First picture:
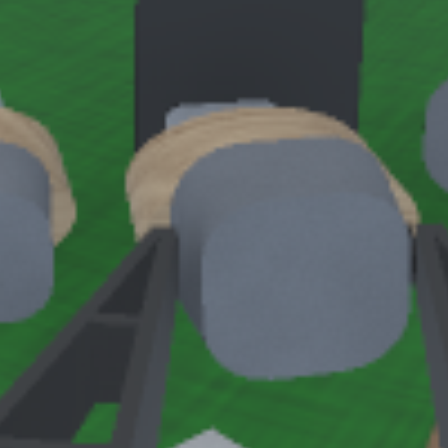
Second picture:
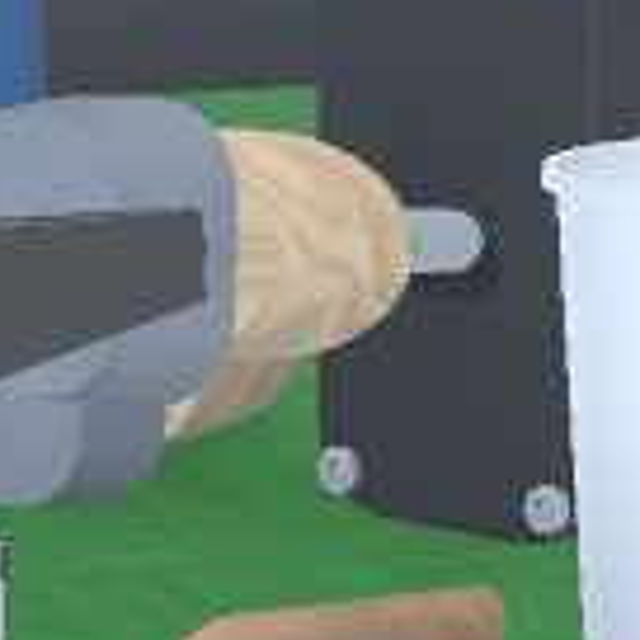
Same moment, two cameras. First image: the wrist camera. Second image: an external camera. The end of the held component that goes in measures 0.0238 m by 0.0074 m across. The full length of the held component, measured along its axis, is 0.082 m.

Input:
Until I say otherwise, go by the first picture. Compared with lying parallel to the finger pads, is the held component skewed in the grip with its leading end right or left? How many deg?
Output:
12 degrees left
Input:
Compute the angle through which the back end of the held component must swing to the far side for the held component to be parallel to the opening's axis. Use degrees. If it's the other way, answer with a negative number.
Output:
7
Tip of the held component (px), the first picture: (221, 118)
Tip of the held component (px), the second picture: (403, 238)
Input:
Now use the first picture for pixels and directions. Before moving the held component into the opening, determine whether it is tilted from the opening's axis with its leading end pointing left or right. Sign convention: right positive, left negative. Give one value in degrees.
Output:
-11
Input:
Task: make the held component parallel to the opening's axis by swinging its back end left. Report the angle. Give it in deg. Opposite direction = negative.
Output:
11
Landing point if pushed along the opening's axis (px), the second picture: (417, 236)
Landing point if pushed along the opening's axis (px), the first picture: (222, 114)
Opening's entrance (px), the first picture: (224, 127)
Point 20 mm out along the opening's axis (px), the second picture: (308, 279)
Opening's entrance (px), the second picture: (420, 261)
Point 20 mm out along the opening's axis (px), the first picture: (219, 168)
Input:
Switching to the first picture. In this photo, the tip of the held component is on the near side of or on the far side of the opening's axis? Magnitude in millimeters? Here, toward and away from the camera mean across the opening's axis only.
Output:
3.1 mm to the near side
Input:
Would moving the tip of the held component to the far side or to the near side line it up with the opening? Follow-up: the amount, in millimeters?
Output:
3.1 mm to the far side
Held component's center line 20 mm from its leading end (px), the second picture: (316, 242)
